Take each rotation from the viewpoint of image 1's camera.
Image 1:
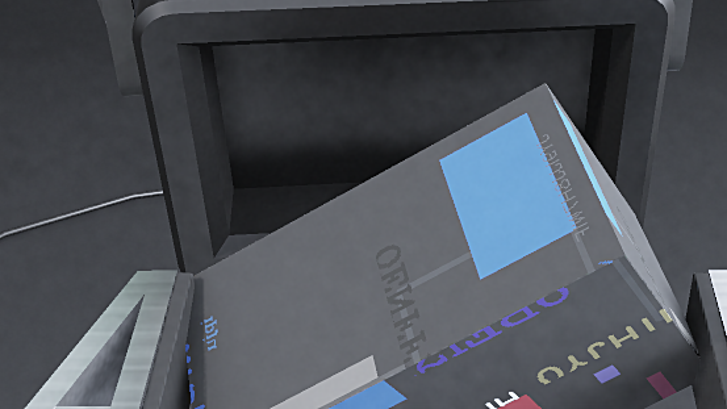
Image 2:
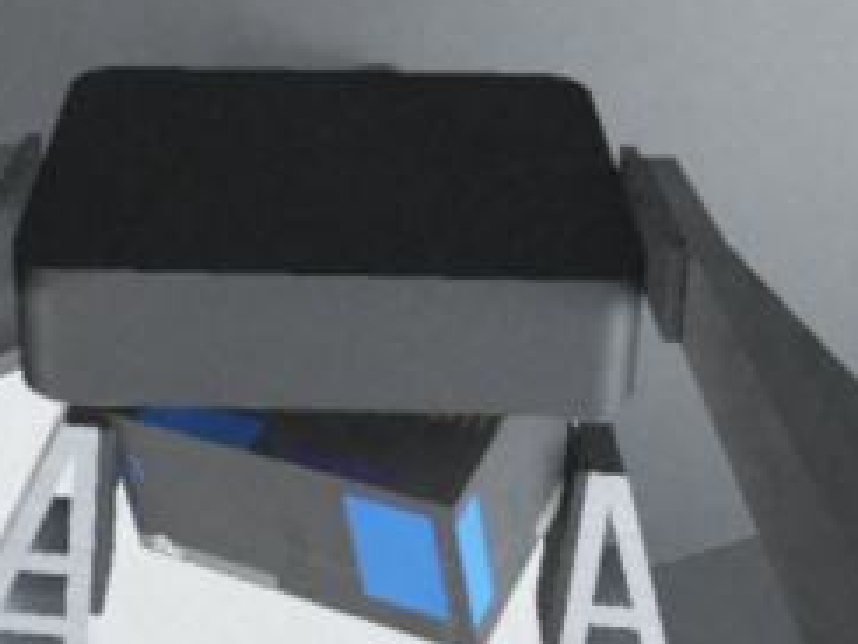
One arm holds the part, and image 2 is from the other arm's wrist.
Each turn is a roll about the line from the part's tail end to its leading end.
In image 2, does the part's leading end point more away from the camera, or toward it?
toward
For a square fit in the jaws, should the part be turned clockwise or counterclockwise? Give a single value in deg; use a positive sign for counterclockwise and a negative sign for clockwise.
-27
